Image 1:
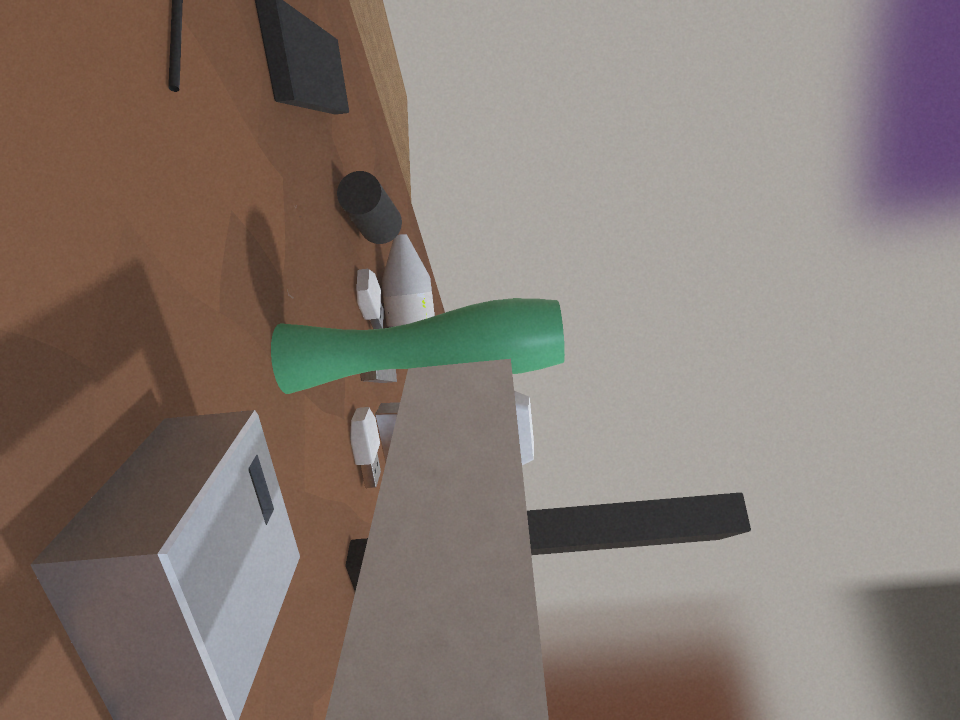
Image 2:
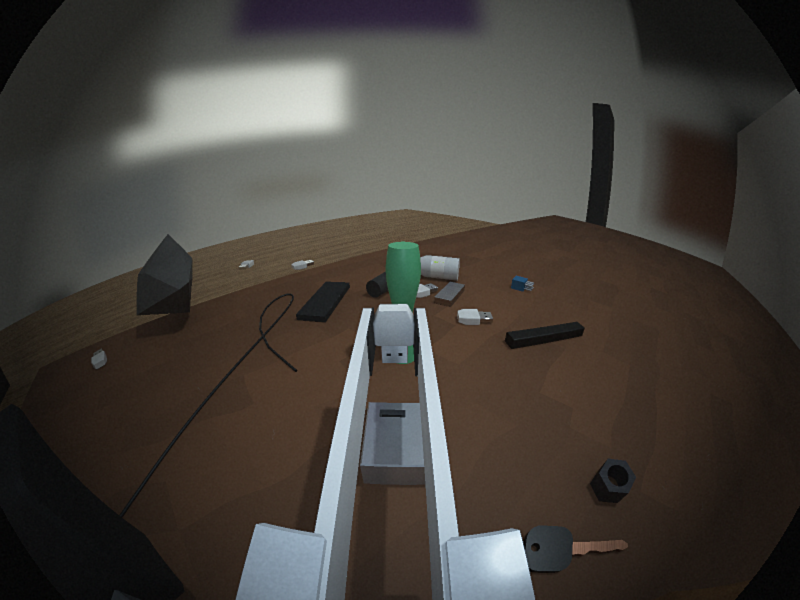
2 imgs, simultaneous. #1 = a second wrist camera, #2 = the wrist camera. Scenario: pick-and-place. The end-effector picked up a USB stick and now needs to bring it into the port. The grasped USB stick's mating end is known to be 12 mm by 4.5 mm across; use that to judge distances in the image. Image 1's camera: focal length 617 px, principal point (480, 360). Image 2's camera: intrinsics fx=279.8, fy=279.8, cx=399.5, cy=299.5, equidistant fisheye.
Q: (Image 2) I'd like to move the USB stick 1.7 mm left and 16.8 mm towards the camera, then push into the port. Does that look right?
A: Not yet. Tilt the USB stick's rear end 6° away from the camera, pivoting on its leading end. Then make that move, and guide it straight in.
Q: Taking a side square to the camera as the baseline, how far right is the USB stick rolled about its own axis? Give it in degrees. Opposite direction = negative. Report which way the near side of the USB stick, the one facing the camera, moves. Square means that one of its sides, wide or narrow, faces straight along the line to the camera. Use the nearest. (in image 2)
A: -2
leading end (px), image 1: (382, 434)
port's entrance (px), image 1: (261, 489)
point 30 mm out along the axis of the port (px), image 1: (429, 475)
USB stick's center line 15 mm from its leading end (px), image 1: (456, 431)
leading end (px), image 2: (394, 360)
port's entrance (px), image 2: (392, 413)
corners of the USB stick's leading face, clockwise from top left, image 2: (382, 356), (407, 356), (407, 363), (381, 363)
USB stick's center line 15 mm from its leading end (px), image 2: (394, 335)
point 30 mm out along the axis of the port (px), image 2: (391, 364)
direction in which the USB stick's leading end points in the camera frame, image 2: [0.01, 0.85, 0.53]
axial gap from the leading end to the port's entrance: 19.0 mm
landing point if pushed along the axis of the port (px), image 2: (395, 389)
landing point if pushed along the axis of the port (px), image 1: (289, 442)
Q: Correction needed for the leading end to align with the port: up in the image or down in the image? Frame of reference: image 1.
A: down
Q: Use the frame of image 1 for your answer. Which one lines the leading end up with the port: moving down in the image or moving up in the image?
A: down
